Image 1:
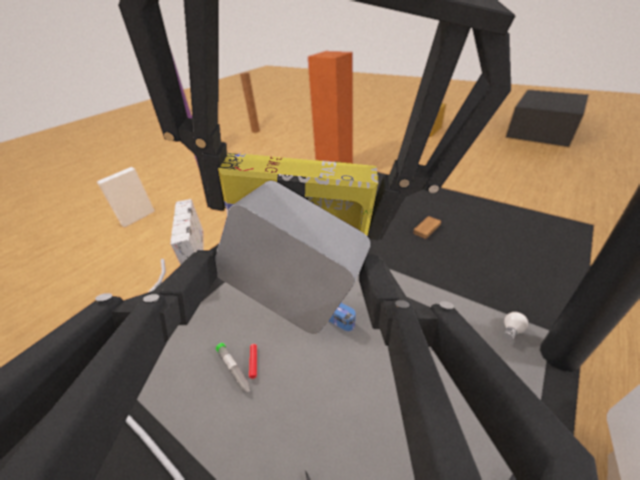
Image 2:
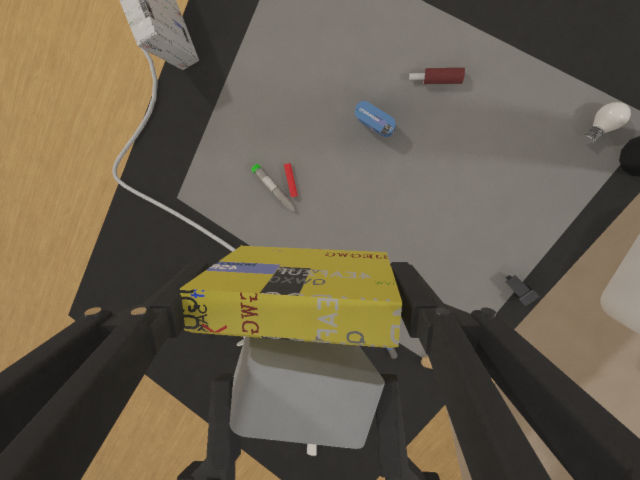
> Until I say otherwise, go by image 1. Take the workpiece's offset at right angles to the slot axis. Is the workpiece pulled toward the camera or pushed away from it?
pulled

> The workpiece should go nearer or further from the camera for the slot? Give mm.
Further, 8 mm.

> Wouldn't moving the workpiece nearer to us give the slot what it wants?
No

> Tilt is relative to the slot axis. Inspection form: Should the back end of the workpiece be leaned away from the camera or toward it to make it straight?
The back end should be leaned 9.2° away from the camera.

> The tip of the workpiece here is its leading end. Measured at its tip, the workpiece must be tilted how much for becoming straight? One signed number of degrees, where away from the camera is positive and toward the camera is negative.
-9.2°

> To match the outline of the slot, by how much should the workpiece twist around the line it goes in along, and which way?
Anticlockwise, 18.7°.

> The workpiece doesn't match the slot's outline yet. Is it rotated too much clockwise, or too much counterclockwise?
It's rotated too much clockwise.

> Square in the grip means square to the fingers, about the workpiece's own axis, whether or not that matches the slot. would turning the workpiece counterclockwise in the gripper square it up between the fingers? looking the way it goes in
yes

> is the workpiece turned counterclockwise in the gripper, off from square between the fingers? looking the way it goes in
no

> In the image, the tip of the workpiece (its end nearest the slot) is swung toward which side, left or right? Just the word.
right

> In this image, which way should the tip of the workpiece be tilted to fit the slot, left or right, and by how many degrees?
Left, 16.3 degrees
